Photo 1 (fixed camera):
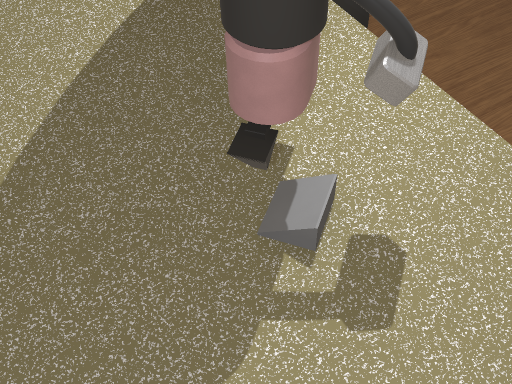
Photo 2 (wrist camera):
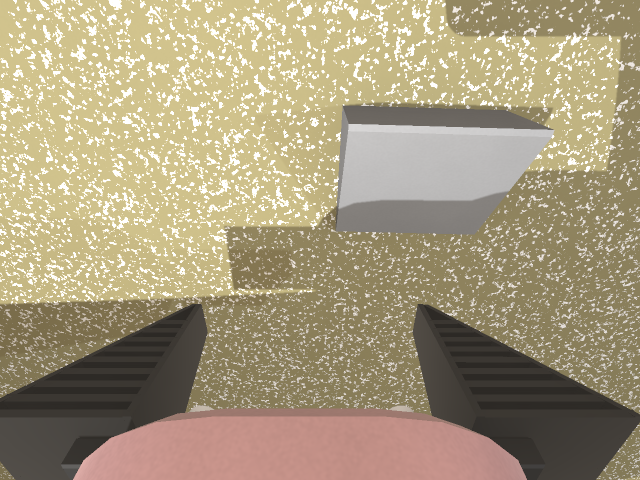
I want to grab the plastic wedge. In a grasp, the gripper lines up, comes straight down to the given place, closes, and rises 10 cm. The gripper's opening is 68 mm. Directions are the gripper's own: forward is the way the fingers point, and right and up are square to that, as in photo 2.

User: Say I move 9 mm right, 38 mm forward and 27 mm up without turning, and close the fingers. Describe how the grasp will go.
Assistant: A finger hits the plastic wedge on the way in.

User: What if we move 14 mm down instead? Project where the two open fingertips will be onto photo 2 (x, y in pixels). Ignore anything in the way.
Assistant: (211, 348) and (409, 348)

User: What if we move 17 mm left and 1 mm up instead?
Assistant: (151, 316) and (362, 316)
